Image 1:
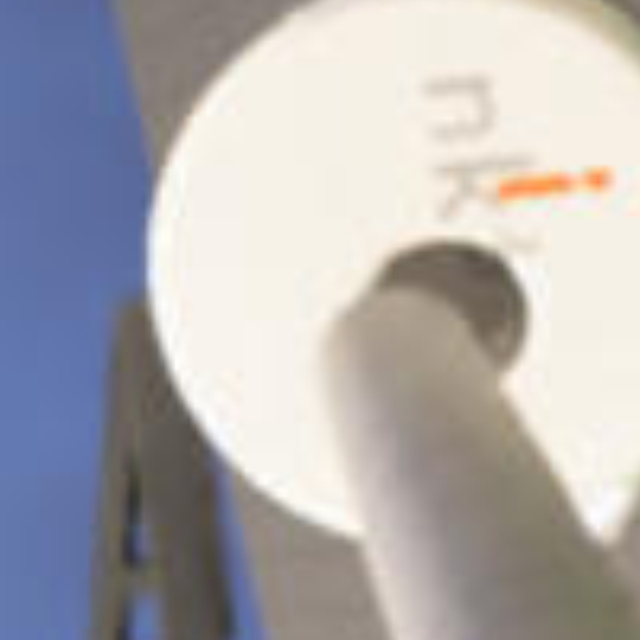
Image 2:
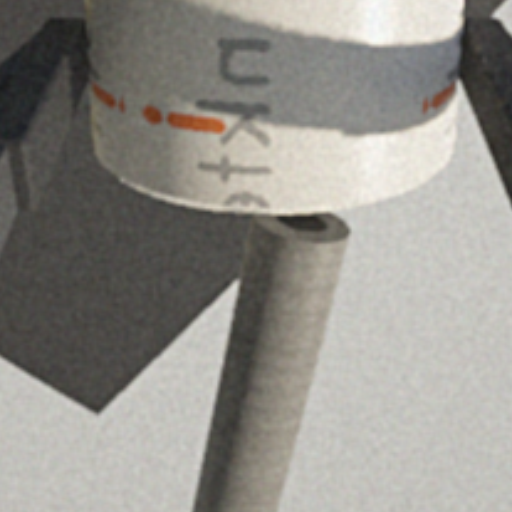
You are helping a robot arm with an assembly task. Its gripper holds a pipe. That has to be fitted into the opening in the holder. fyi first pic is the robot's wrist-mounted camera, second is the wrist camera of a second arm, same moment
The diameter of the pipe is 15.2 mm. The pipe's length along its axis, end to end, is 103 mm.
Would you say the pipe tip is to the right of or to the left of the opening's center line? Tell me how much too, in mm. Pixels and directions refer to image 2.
4.4 mm right
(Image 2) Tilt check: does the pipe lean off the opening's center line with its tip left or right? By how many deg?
11° right
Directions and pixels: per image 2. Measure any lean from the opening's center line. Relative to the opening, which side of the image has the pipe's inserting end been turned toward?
Right
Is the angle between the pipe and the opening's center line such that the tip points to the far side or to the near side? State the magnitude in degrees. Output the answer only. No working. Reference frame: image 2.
2° to the far side
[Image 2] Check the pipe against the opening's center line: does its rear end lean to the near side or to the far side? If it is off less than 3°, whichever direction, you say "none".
none
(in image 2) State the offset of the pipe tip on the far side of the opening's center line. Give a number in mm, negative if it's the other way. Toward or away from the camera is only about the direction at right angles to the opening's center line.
-1.5
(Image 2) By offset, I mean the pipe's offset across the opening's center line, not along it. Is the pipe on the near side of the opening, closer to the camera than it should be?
Yes
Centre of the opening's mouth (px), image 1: (448, 320)
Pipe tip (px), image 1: (395, 368)
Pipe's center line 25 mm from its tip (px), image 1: (432, 447)
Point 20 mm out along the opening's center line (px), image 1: (434, 372)
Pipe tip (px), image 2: (302, 221)
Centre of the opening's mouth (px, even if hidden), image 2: (273, 152)
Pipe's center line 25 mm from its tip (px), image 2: (270, 359)
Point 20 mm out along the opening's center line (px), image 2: (273, 271)
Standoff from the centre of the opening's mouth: 10.5 mm
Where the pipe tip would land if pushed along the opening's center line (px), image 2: (302, 156)
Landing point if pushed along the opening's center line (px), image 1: (404, 341)
